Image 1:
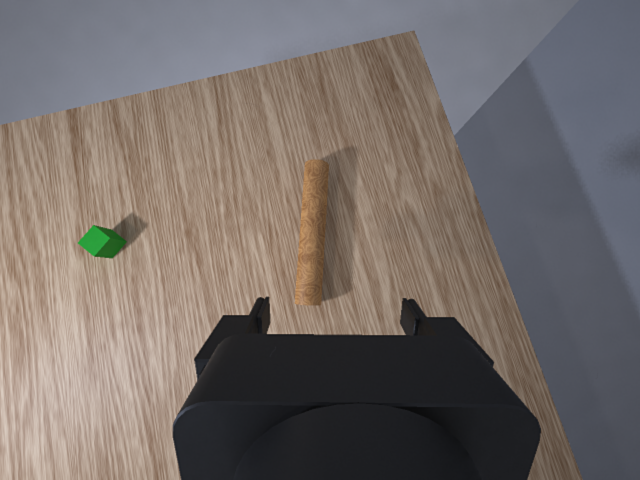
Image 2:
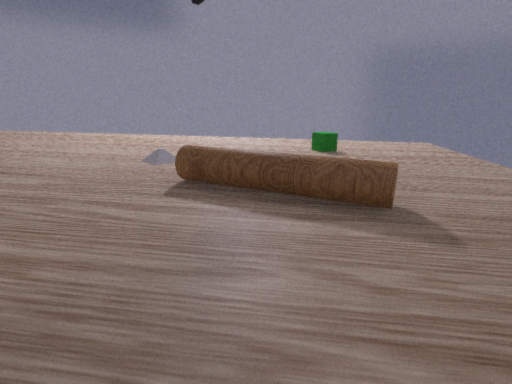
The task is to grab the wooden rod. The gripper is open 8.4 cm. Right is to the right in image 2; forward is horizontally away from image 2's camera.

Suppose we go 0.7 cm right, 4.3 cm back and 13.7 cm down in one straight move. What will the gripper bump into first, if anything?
The wooden rod
